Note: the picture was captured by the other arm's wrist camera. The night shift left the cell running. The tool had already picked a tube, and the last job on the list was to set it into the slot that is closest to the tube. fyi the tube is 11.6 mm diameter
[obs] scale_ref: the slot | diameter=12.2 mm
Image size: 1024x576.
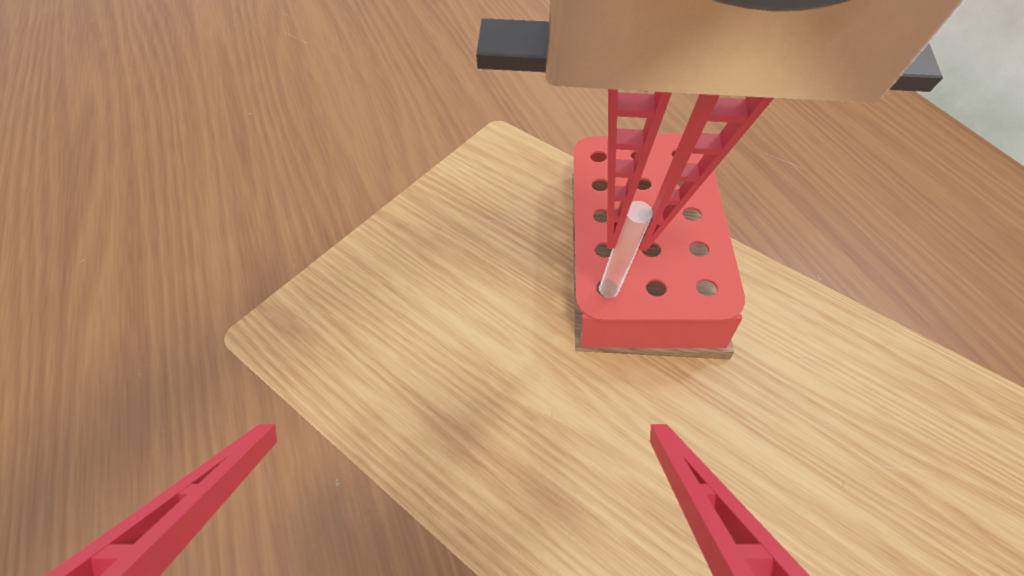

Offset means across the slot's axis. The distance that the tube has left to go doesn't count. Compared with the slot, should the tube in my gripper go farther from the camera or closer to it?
It should go farther from the camera.
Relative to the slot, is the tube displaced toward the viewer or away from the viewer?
Toward the viewer
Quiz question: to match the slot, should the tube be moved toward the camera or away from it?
Away from it
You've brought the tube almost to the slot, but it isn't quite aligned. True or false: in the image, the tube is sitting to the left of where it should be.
False
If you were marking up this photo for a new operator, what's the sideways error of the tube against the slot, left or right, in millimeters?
Right, 1.4 mm
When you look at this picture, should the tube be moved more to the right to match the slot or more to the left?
left
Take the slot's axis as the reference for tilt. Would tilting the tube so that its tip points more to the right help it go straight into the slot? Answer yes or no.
yes
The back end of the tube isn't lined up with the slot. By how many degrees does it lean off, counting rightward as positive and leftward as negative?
+6°
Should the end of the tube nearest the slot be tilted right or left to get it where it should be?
right
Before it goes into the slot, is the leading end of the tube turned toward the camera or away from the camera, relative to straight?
away
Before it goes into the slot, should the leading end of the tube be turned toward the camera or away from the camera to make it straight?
toward
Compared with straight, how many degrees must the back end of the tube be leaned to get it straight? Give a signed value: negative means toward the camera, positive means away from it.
+9°
